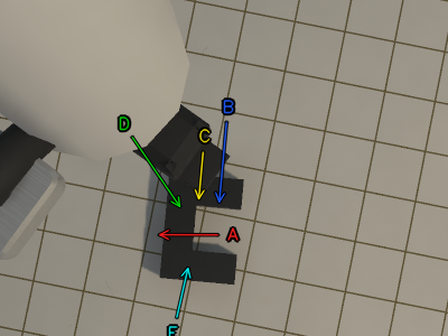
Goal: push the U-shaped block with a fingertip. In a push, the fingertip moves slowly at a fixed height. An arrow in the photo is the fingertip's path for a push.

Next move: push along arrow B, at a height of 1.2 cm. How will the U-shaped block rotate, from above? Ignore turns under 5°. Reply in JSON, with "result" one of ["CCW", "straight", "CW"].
{"result": "CW"}
